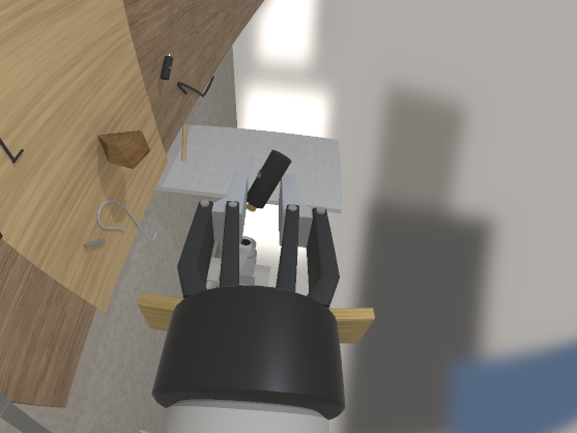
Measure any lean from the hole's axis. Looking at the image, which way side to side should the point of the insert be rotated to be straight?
Right
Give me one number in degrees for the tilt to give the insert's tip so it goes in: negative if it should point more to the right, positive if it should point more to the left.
-19°
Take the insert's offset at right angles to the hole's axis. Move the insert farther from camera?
No
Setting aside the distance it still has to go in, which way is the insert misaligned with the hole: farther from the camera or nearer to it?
Farther
